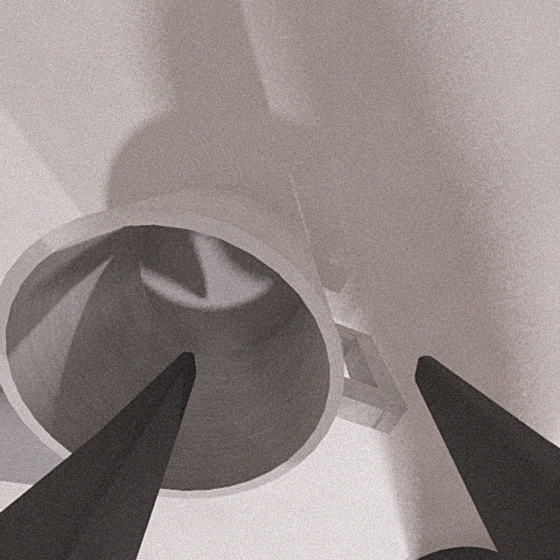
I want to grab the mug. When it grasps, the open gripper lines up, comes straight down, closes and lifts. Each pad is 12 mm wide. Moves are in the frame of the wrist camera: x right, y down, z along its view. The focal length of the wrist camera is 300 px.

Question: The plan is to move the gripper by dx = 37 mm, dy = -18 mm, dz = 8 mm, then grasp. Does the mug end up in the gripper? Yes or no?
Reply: Yes

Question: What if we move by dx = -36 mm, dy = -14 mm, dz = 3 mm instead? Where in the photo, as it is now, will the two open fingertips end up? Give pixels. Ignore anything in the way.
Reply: [103, 324] and [317, 328]

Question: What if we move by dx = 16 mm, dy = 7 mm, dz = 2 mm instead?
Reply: [239, 380] and [455, 384]

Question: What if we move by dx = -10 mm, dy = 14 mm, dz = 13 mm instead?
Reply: [179, 388] and [377, 391]
